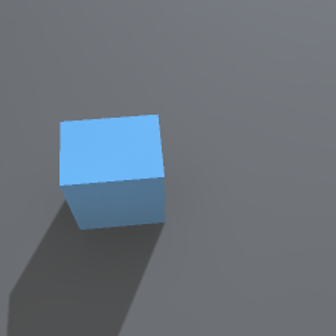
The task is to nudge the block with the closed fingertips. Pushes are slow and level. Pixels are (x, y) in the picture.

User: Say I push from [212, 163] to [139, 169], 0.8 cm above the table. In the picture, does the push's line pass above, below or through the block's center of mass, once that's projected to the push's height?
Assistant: Above it

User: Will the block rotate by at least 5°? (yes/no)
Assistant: yes
